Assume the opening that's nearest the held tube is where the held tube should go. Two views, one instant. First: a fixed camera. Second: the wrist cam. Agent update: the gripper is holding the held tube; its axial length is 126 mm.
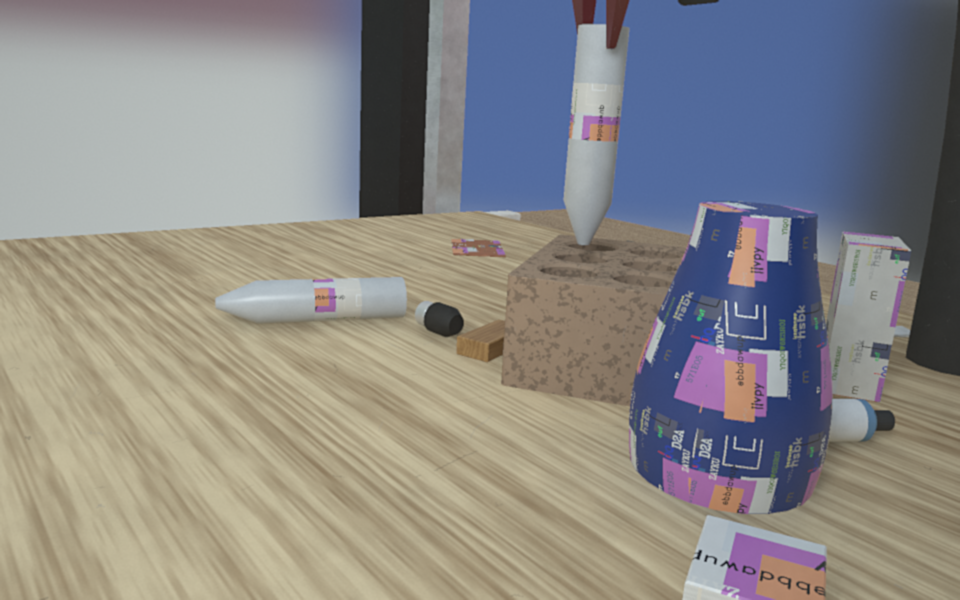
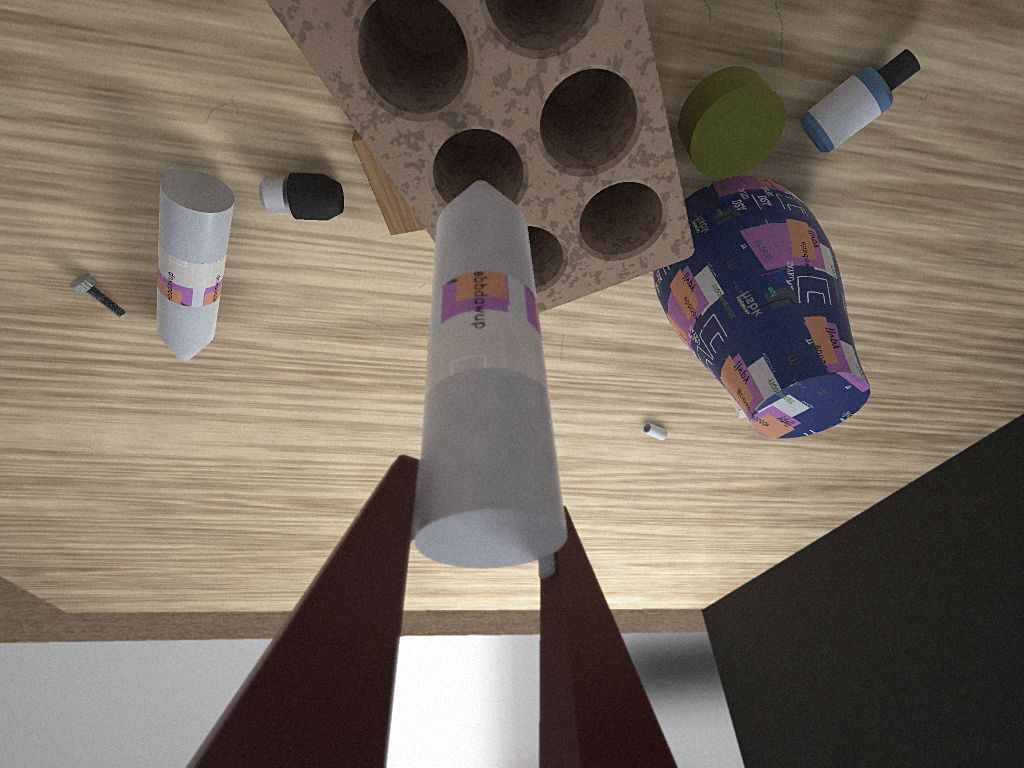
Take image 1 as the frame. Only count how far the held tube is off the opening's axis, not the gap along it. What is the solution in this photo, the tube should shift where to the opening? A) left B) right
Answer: A
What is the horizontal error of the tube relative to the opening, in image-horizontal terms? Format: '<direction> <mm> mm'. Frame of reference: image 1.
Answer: right 0.6 mm
